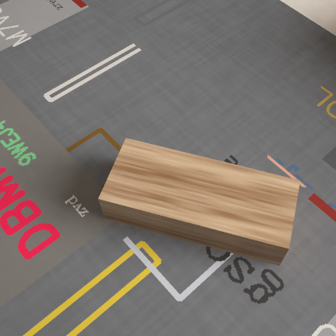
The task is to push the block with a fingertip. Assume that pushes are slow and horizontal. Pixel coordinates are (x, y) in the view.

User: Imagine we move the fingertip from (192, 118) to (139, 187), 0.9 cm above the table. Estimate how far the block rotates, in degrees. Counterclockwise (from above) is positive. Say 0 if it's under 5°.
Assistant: 27
